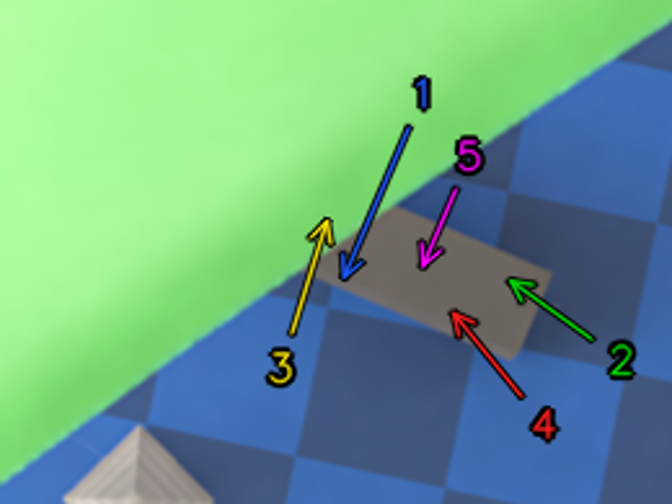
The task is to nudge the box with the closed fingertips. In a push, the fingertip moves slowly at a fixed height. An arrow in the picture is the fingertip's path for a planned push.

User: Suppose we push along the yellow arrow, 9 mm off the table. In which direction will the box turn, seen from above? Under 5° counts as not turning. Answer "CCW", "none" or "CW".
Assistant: CW
